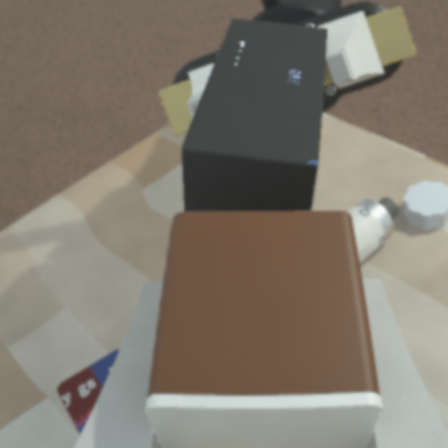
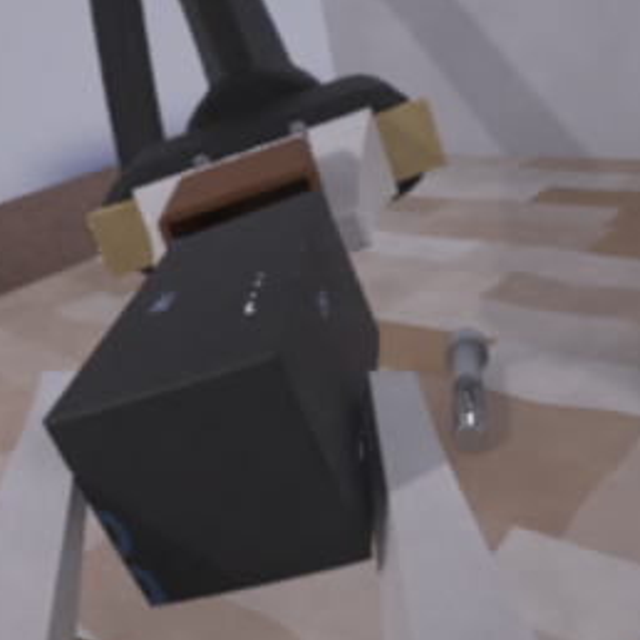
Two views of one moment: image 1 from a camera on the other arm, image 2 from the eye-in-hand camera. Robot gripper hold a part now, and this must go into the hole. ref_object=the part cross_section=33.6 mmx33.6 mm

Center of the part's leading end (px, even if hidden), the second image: (276, 286)
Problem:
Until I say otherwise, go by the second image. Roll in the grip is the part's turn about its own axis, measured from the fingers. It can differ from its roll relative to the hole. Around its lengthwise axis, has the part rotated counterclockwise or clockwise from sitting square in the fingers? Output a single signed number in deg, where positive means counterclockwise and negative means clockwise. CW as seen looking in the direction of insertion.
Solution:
23.7
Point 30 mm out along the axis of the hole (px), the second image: (258, 314)
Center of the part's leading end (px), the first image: (246, 207)
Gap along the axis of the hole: 19.8 mm
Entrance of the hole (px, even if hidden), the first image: (262, 269)
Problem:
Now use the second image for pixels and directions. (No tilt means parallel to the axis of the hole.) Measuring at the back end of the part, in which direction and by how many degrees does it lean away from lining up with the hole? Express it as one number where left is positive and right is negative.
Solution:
+7.0°
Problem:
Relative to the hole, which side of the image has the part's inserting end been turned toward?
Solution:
Right
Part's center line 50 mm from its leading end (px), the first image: (268, 102)
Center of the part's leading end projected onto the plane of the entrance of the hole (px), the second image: (276, 258)
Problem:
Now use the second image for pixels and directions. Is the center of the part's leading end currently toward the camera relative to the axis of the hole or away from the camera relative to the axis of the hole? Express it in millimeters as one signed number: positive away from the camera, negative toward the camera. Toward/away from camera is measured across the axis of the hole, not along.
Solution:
-2.4
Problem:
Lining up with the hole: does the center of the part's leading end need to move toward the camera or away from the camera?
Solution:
Away
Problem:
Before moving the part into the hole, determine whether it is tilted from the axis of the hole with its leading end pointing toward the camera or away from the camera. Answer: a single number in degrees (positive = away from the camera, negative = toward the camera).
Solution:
-2.7
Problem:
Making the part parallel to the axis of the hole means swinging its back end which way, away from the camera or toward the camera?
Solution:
Toward
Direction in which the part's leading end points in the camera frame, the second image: [0.16, -0.22, 0.96]
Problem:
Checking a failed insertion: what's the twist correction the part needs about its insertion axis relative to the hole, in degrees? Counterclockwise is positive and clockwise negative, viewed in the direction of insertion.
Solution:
-3.5°
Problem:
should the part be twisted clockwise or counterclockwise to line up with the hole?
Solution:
clockwise
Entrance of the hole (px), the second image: (260, 267)
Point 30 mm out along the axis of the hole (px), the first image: (261, 184)
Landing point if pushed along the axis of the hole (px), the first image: (245, 266)
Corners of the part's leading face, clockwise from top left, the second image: (175, 243), (319, 189), (376, 328), (236, 374)
